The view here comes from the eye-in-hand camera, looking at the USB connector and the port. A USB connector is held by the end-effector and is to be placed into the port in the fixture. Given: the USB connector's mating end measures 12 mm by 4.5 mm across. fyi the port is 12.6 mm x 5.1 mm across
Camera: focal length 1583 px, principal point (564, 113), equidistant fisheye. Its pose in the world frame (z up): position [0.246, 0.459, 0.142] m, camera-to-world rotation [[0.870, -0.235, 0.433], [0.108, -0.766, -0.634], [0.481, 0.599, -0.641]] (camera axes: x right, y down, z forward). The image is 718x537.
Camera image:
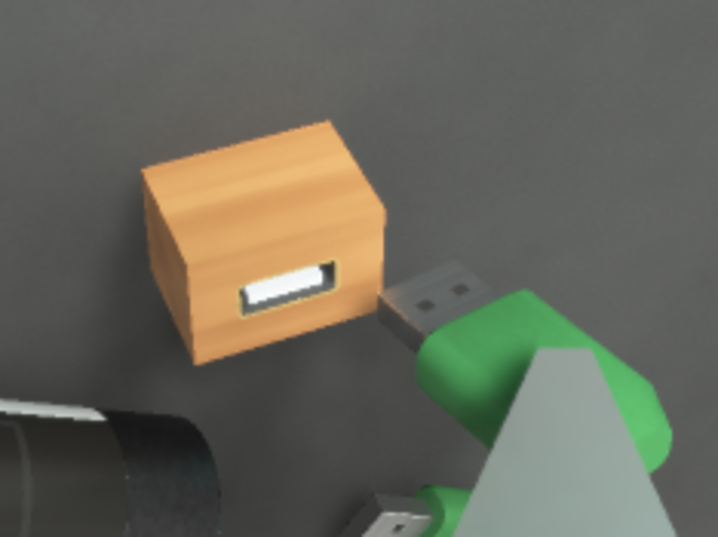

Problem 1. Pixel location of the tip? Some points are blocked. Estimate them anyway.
(415, 289)
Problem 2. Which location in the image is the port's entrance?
(288, 288)
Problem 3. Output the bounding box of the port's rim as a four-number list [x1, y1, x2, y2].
[239, 260, 336, 316]
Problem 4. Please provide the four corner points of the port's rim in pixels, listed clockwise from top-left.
(239, 287), (336, 260), (335, 288), (241, 316)
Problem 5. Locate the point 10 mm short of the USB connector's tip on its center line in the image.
(464, 329)
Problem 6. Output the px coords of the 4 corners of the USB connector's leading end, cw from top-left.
(375, 292), (454, 257), (454, 285), (377, 321)
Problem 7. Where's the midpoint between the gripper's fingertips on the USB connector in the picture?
(564, 413)
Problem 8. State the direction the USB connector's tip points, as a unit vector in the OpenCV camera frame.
[-0.65, -0.42, 0.63]
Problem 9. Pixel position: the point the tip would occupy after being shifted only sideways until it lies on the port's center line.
(298, 306)
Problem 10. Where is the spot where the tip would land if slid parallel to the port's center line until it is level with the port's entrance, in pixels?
(405, 272)
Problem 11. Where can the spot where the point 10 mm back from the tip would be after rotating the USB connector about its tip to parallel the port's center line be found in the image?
(450, 344)
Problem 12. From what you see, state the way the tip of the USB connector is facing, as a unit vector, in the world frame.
[-0.19, -0.15, -0.97]
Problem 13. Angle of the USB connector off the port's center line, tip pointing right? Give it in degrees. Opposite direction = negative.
-13
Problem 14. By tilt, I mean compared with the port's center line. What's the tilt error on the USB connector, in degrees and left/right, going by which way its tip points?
13° left
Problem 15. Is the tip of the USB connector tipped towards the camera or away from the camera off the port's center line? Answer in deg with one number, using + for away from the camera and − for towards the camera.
+4
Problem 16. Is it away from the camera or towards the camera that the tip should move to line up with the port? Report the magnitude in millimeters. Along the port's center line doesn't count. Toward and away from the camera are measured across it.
8.8 mm towards
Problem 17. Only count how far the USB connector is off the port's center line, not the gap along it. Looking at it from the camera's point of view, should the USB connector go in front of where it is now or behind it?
front
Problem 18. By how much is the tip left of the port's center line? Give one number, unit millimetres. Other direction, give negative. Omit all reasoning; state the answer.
-13.5
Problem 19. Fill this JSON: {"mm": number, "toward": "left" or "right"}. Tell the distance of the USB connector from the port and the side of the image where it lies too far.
{"mm": 13.5, "toward": "right"}
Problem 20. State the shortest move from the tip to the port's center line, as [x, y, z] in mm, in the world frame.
[-15.8, 3.2, 0.0]
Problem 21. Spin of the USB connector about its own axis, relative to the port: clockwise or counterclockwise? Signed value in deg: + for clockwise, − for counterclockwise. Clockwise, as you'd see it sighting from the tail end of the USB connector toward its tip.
+1
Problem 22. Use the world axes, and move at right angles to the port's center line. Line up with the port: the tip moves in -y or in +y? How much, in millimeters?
3.2 mm +y
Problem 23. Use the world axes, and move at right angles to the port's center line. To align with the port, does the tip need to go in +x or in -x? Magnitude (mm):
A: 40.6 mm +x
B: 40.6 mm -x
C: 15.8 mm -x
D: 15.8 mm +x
C
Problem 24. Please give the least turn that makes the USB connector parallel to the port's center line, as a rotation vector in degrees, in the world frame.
[9, -11, 0]
